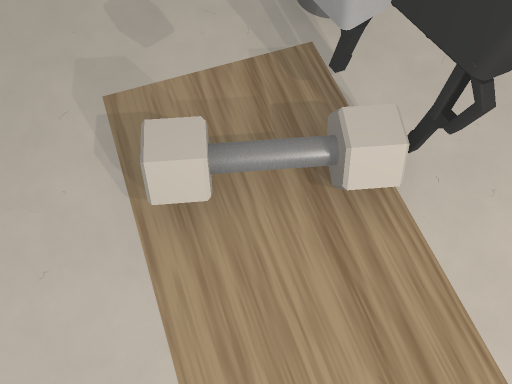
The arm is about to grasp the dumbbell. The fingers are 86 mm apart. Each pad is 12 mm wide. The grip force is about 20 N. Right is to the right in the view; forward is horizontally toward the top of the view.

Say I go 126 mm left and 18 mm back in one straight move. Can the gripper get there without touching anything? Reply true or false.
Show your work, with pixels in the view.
Path of the gripper's tip: [371, 105] to [219, 121]
Height above the table: 33 mm to 33 mm
After 6 mm, a finger hits the dumbbell at [393, 144].
Answer: false
